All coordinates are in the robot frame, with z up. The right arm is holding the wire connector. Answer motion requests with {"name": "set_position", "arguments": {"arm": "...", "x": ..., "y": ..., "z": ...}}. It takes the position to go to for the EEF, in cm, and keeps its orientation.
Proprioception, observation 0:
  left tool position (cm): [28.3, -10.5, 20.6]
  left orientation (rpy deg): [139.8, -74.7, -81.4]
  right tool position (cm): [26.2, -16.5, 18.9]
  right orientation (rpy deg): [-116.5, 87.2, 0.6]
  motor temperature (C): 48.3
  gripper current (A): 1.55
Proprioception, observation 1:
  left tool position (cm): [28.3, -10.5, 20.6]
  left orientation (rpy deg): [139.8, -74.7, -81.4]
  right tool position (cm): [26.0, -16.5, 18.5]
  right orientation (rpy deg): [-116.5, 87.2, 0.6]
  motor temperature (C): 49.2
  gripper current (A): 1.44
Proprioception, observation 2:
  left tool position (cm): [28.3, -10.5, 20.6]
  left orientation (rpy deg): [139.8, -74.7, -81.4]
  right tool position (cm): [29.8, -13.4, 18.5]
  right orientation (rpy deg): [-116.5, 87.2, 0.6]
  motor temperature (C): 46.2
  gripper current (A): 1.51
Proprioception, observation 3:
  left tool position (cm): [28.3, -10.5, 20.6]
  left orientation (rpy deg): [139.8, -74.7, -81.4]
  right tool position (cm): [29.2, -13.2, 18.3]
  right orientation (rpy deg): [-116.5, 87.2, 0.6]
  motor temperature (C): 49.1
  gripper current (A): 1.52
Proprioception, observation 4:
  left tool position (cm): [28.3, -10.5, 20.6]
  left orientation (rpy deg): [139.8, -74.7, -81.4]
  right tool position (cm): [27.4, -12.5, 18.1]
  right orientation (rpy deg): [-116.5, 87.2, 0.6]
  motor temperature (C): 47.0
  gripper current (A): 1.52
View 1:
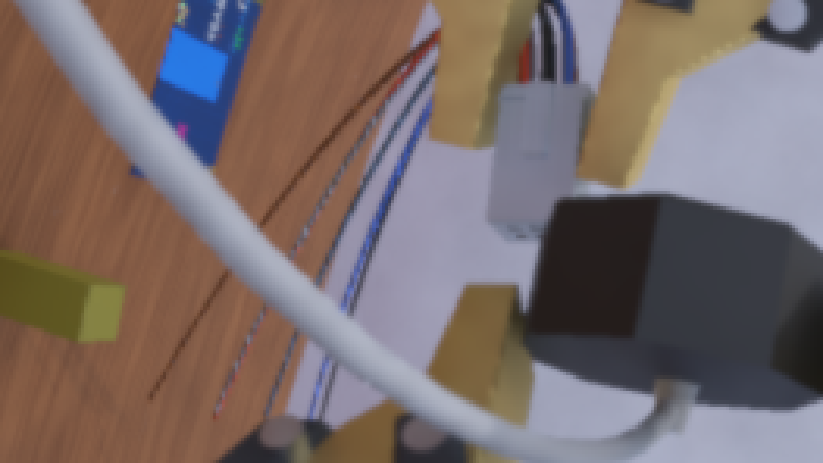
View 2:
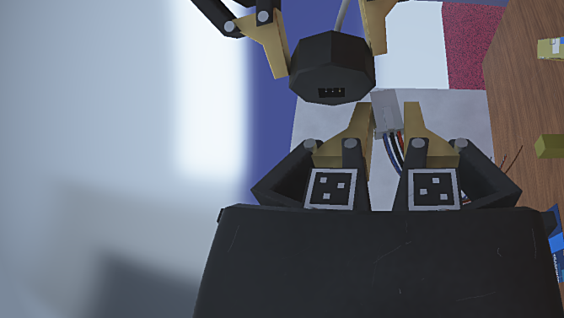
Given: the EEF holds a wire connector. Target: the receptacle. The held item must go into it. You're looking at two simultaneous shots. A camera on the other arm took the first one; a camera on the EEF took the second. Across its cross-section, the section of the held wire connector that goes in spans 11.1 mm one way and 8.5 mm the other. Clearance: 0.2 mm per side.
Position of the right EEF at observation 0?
[26.2, -16.5, 18.9]
